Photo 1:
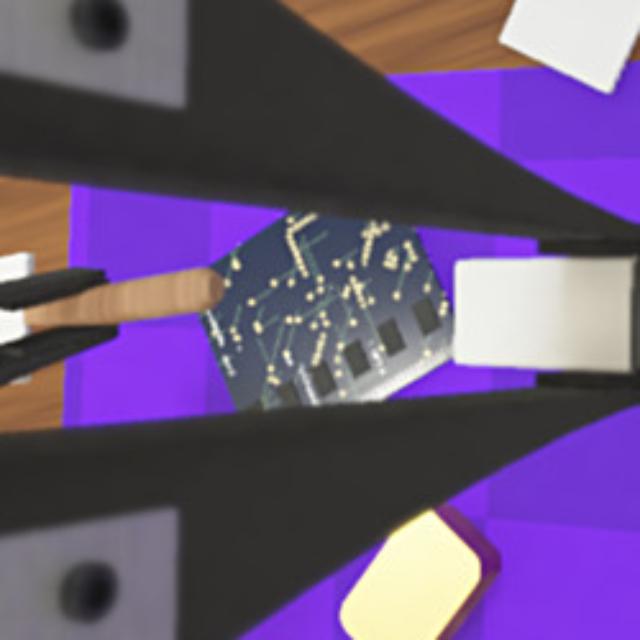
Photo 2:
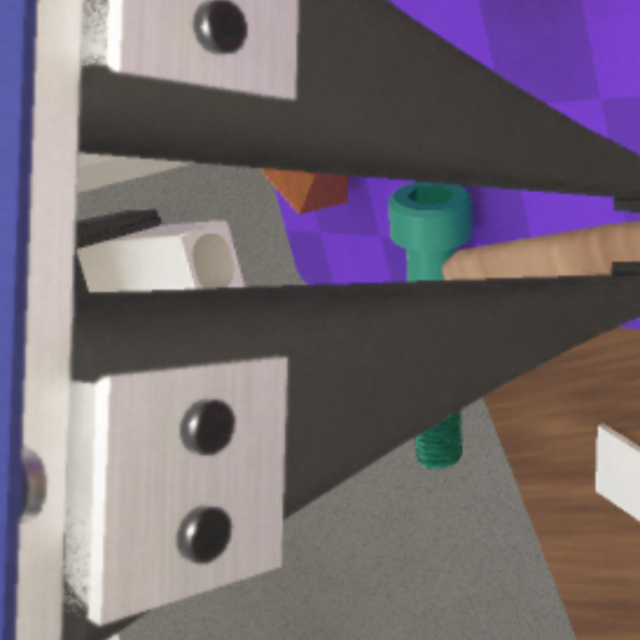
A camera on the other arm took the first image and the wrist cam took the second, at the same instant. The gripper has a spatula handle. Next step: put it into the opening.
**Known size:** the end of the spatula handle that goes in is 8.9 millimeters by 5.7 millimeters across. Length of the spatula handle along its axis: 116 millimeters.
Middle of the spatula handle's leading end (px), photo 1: (216, 287)
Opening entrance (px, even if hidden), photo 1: (483, 312)
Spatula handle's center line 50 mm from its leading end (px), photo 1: (84, 308)
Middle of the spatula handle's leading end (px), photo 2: (450, 275)
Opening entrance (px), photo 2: (213, 262)
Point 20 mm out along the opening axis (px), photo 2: (277, 258)
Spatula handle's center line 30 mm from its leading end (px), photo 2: (578, 254)
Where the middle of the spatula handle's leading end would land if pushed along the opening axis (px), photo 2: (202, 286)
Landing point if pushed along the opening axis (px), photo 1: (464, 286)

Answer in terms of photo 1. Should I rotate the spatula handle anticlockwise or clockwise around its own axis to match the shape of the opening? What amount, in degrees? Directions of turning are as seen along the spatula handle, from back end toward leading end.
Clockwise, 3°

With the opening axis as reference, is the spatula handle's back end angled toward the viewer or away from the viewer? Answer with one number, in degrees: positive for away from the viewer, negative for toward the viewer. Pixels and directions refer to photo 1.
0

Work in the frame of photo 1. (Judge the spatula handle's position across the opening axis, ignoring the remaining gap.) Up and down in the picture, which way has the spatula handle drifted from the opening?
Up

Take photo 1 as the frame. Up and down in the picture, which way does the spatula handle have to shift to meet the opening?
Down

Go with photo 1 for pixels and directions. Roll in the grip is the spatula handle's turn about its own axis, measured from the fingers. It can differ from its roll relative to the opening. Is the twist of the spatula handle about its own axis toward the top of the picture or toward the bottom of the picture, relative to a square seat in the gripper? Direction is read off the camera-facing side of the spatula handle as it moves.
Up

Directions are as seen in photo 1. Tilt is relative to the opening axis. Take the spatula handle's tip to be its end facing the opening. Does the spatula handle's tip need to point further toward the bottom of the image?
Yes

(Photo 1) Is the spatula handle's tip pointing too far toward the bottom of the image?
No

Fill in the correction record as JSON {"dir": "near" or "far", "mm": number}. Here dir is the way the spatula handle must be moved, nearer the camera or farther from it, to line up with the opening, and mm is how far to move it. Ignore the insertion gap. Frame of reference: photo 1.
{"dir": "far", "mm": 4.3}

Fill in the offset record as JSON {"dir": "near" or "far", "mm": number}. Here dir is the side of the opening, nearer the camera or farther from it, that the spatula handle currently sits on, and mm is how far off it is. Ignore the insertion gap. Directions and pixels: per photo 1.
{"dir": "near", "mm": 4.3}

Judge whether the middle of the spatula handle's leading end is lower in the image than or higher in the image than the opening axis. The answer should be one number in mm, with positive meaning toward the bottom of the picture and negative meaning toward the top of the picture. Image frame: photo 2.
5.1
